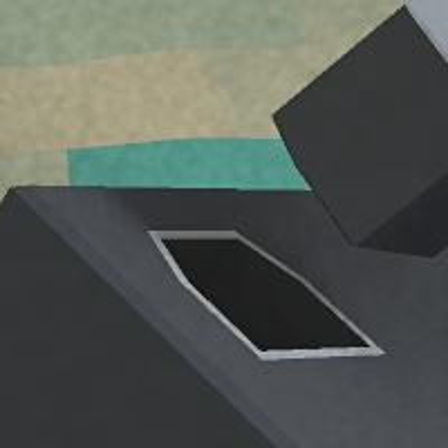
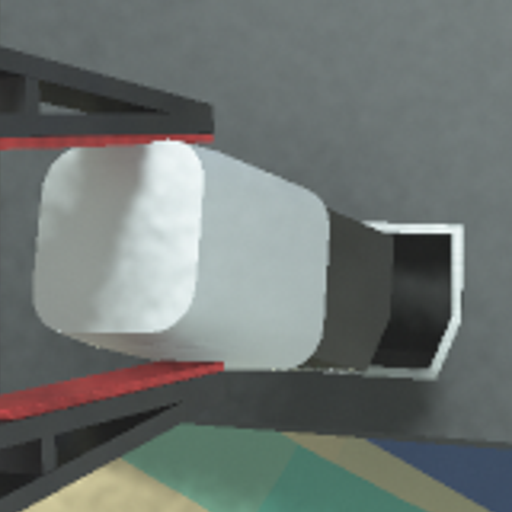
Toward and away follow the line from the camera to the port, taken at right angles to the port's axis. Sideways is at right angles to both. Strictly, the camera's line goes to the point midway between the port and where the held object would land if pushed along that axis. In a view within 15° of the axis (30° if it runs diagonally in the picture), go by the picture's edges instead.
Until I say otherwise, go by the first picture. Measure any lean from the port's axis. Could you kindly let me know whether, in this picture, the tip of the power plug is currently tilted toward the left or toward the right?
The tip is tilted toward the left.

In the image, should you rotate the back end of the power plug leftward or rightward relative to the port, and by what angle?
Leftward, 16°

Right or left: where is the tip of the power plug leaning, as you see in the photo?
left

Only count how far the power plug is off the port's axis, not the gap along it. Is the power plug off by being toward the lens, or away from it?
Away from the lens, 1.7 mm.

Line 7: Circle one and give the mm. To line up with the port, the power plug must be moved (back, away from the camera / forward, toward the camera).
Forward, toward the camera, 1.7 mm

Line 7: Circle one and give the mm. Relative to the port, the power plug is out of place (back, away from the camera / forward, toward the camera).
Back, away from the camera, 1.7 mm

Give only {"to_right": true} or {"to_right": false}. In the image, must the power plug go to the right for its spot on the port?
{"to_right": false}

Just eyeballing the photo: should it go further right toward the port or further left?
It should go further left.

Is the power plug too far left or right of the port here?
right
